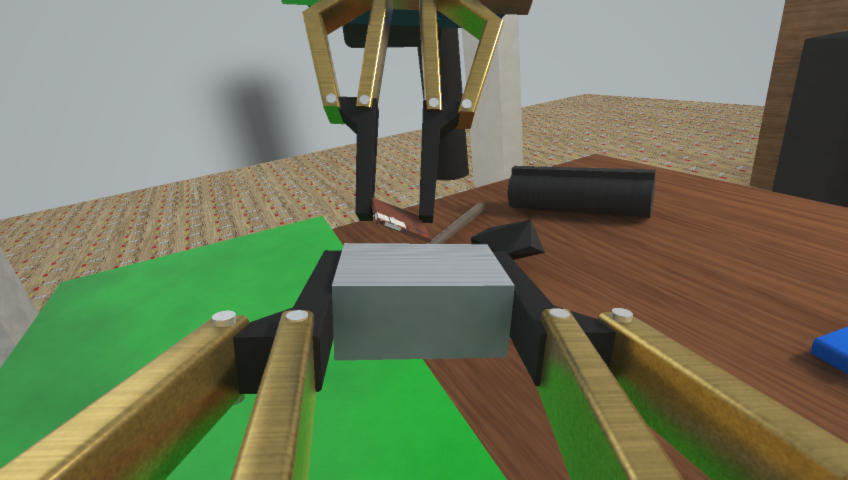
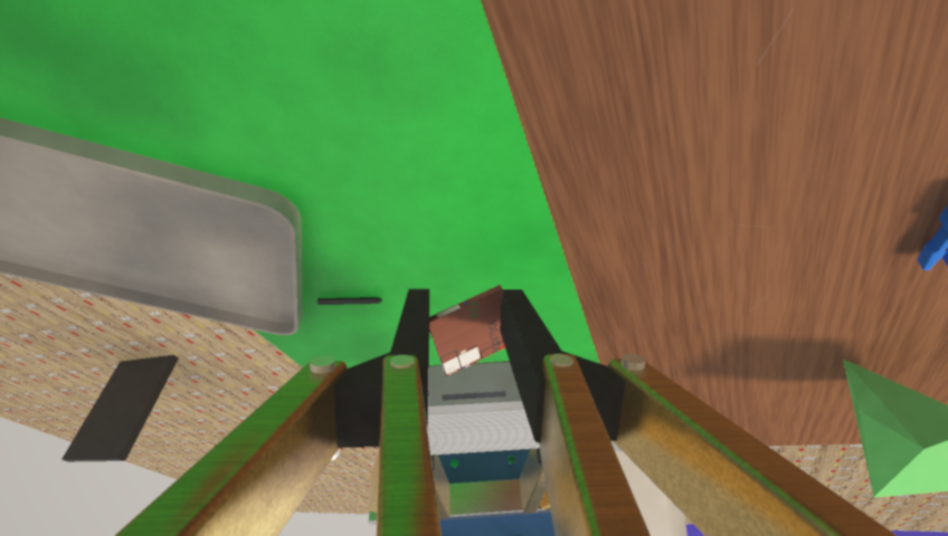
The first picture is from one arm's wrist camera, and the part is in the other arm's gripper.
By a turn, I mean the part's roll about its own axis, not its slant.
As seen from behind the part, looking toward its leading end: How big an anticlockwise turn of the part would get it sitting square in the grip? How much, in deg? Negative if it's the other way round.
-23.0

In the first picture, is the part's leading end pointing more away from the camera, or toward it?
Toward
